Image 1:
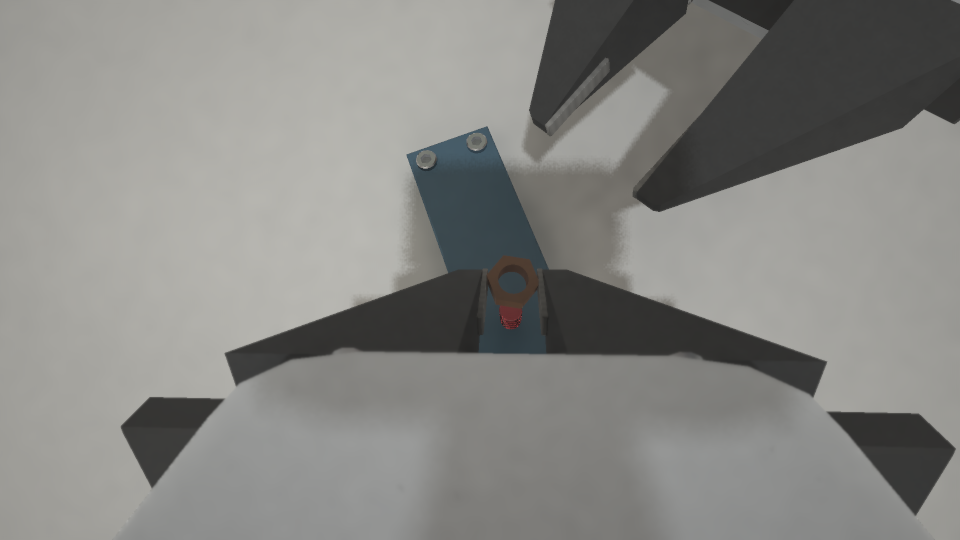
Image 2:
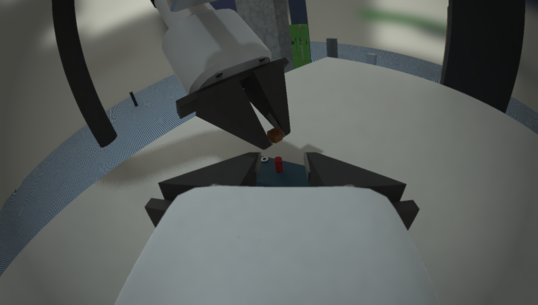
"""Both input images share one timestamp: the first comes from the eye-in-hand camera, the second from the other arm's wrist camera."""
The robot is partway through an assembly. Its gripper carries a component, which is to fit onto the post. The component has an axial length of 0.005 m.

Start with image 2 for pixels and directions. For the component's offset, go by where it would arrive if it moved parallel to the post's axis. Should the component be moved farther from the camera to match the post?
Yes
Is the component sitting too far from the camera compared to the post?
No
